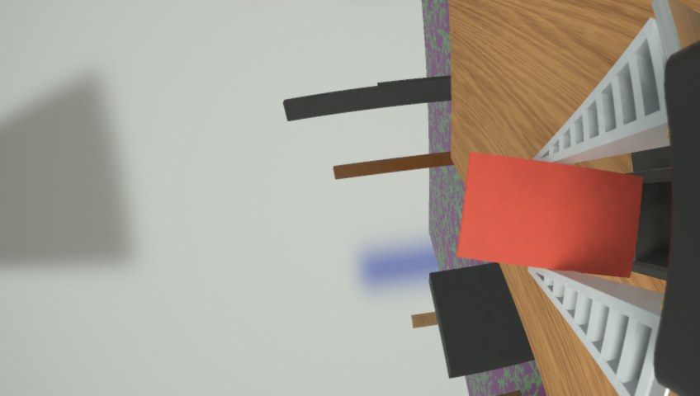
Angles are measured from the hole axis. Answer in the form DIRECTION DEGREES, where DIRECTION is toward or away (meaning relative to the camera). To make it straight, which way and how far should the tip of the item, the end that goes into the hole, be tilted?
away 12

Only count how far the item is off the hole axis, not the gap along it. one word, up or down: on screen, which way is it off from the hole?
up

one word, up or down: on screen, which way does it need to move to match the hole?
down

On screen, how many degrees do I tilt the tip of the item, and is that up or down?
17°, up
